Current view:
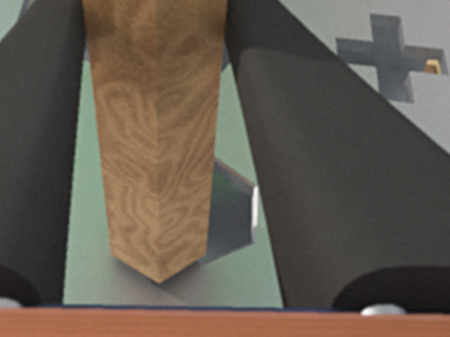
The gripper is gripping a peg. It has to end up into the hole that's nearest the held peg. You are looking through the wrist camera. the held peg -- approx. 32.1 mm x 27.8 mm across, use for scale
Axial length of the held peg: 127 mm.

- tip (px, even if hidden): [157, 228]
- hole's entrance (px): [207, 205]
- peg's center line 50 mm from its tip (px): [155, 135]
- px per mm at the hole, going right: 3.2
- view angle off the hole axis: 23.5°
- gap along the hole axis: 4.3 mm
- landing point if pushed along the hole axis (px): [157, 234]
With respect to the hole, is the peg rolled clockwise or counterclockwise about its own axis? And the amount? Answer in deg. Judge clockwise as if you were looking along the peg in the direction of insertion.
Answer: counterclockwise, 9.4°
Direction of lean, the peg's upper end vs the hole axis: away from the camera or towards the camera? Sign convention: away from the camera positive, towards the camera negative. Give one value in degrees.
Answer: 3.8
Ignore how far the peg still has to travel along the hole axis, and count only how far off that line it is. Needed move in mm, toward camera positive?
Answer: -10.1 mm
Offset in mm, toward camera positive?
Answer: 10.1 mm
